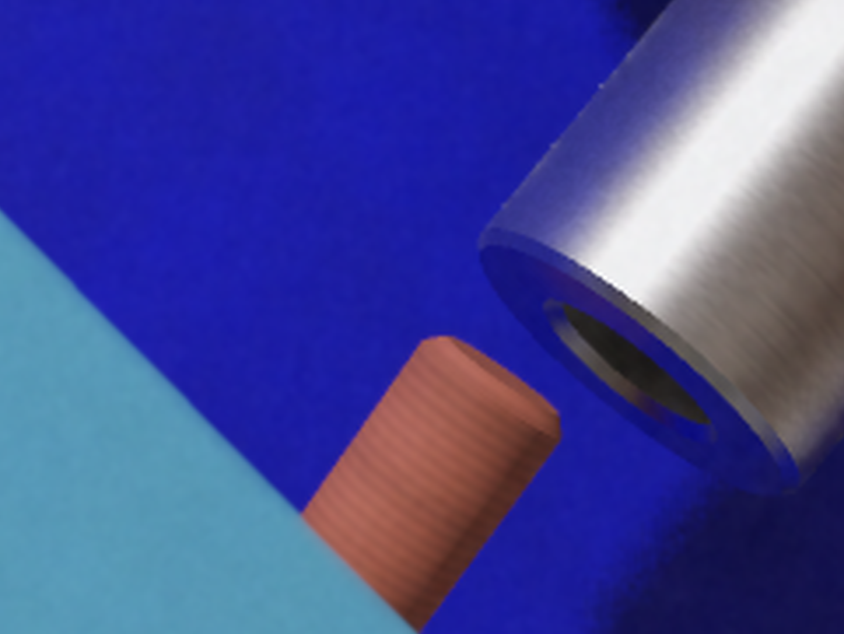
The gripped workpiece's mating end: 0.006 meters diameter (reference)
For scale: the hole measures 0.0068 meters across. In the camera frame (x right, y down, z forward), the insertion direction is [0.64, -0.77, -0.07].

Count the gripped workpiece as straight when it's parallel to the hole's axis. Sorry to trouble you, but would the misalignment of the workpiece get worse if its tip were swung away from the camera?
No

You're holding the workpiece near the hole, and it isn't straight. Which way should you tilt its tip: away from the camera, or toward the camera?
away
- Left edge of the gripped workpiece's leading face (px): (447, 335)
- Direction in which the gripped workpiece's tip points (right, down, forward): [0.54, -0.77, -0.34]
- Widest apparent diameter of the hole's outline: 193 px
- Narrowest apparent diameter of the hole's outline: 42 px
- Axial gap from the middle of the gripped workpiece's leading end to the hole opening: 3.0 mm
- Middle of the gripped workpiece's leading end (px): (502, 374)

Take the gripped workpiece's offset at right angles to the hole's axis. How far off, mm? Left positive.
3.4 mm

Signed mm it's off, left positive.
3.4 mm

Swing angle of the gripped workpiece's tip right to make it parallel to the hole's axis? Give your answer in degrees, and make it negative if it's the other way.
4.0
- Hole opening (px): (629, 372)

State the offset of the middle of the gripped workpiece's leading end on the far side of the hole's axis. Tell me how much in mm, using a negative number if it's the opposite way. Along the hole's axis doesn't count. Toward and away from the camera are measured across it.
-0.8
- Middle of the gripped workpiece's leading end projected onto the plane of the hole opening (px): (558, 308)
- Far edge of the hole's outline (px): (614, 387)
